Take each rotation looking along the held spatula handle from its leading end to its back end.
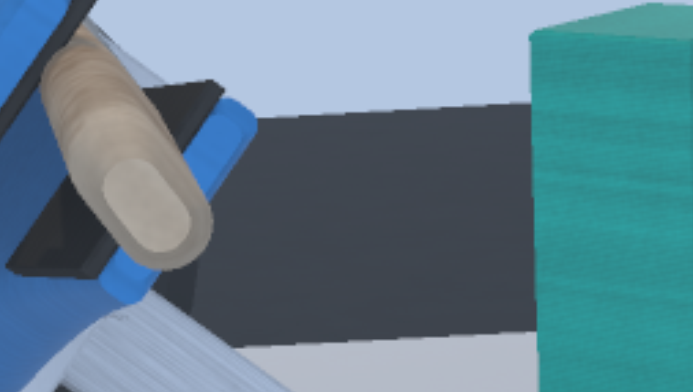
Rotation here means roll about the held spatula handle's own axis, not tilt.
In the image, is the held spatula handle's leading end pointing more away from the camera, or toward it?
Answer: Toward

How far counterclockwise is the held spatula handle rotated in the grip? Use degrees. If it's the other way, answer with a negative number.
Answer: -15

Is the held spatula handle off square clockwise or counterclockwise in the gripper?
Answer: Clockwise
